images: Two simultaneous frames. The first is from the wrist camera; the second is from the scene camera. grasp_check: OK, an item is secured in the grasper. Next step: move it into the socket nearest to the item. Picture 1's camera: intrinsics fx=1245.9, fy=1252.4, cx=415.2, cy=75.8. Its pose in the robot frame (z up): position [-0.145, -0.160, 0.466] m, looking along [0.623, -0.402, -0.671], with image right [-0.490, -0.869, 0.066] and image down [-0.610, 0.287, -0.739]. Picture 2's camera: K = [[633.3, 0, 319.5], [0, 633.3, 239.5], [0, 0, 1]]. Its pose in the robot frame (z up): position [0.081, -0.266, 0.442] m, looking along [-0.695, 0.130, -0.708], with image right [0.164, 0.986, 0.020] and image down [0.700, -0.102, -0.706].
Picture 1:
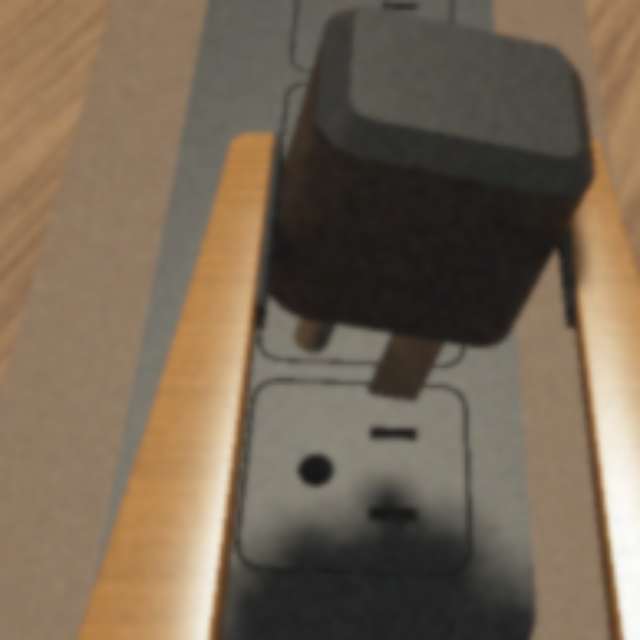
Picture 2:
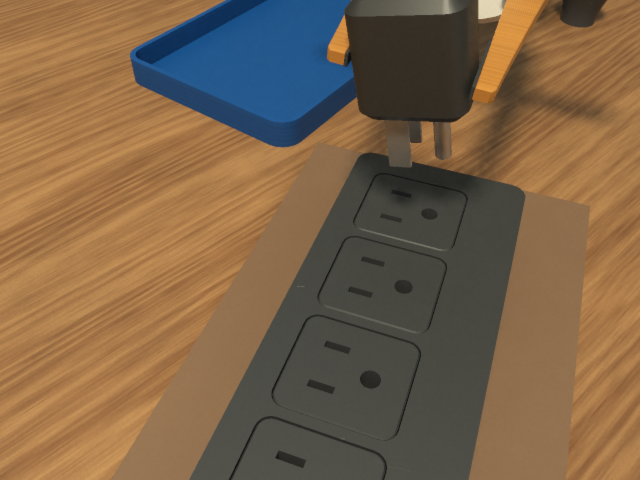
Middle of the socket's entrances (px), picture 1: (357, 471)
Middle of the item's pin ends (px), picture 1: (354, 347)
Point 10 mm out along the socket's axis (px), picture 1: (359, 433)
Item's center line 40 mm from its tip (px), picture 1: (440, 140)
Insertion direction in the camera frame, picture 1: [-0.07, 0.74, 0.67]
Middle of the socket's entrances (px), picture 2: (411, 209)
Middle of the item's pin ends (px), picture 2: (423, 154)
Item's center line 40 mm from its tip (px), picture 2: (413, 22)
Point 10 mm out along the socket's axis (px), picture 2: (415, 185)
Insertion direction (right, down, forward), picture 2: [-0.02, 0.71, 0.71]
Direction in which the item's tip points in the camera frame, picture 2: [0.17, 0.75, 0.64]
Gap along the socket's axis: 24.9 mm
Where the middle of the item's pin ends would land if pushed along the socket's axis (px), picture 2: (413, 217)
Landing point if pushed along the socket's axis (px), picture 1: (349, 449)
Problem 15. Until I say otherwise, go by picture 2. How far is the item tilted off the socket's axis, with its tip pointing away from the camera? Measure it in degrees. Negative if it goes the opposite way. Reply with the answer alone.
-2
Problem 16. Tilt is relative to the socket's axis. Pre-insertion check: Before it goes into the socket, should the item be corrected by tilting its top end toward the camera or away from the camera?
Its top end should be tilted 2° toward the camera.
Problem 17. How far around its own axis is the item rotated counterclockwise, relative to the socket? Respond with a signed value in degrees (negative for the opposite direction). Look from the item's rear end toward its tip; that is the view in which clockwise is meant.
0
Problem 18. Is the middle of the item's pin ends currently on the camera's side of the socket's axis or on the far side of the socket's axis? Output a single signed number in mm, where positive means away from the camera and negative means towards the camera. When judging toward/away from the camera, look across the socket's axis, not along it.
-3.6
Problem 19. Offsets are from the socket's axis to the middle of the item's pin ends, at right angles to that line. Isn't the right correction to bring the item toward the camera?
No
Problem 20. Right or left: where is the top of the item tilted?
left
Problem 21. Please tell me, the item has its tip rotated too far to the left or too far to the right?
Too far to the right.
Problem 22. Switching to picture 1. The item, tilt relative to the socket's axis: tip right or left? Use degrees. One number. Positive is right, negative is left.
-12
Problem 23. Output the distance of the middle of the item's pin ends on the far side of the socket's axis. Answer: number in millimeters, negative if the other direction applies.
+3.4
